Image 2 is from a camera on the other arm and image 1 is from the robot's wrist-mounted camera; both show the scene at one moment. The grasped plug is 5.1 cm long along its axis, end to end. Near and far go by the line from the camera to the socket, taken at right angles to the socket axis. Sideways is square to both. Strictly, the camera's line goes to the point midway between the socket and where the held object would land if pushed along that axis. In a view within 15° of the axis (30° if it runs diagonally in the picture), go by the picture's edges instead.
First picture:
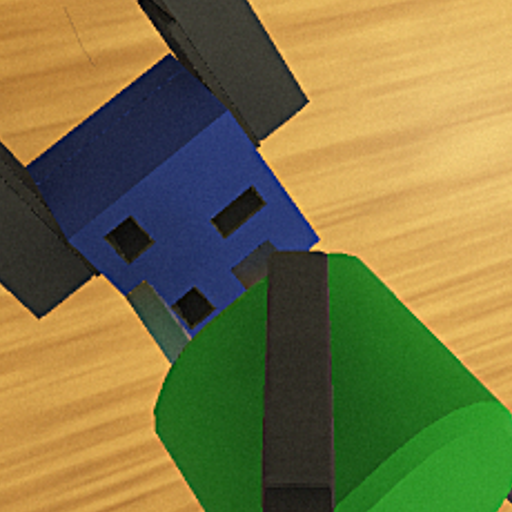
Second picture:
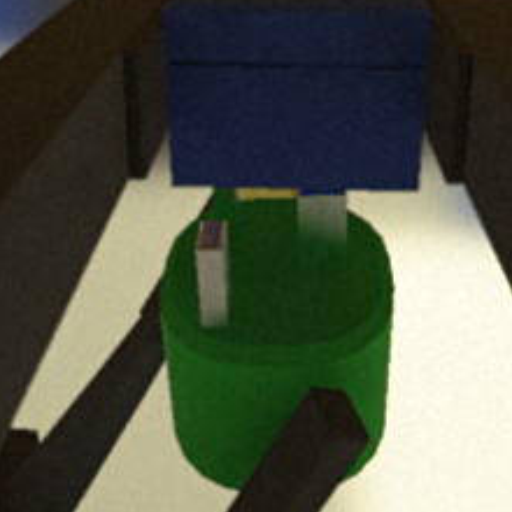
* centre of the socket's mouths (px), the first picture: (205, 239)
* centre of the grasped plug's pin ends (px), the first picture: (217, 287)
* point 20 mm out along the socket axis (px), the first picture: (258, 307)
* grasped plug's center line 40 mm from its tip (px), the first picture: (362, 472)
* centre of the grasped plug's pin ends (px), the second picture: (276, 185)
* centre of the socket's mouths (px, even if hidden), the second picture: (297, 126)
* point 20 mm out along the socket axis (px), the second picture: (296, 235)
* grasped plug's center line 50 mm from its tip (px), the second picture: (280, 395)
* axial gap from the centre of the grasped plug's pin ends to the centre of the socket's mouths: 10.7 mm
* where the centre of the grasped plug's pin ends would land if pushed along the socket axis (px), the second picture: (276, 126)
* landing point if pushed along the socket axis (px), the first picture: (190, 252)

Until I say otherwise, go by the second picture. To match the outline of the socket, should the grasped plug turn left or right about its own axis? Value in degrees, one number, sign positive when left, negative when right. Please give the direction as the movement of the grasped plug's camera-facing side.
2

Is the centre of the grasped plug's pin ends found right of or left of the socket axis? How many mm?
left, 3.4 mm

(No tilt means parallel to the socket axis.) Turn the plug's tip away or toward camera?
away

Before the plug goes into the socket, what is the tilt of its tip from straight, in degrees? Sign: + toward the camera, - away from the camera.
+8°

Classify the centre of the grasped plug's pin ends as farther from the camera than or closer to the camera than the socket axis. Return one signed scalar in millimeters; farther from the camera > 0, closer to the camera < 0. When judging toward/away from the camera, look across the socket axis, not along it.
0.1
